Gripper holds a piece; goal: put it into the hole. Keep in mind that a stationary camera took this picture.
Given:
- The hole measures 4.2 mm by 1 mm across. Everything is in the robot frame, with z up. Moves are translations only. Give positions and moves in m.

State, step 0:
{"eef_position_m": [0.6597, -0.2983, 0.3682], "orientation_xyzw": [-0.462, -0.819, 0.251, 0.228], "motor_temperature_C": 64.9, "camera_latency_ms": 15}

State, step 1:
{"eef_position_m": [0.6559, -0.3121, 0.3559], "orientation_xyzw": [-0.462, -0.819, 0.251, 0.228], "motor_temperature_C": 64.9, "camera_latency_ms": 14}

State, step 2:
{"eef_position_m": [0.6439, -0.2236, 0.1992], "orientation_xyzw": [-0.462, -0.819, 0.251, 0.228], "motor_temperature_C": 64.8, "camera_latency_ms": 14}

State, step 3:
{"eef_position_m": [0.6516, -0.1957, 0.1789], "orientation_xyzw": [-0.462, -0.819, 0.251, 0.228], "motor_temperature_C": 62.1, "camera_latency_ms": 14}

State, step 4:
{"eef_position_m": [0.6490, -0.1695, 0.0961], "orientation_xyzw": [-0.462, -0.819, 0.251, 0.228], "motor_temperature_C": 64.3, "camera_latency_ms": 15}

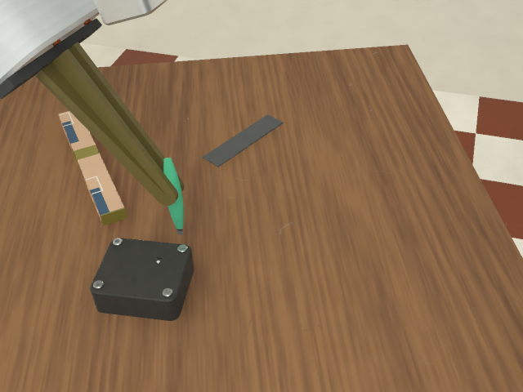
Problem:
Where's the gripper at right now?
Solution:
[0.6490, -0.1695, 0.0961]
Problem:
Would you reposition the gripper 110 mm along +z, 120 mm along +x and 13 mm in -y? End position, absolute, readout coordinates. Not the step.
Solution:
[0.7690, -0.1825, 0.2061]
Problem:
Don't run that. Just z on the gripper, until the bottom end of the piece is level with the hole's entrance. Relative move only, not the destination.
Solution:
[0.0000, 0.0000, -0.0002]
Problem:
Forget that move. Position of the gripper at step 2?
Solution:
[0.6439, -0.2236, 0.1992]
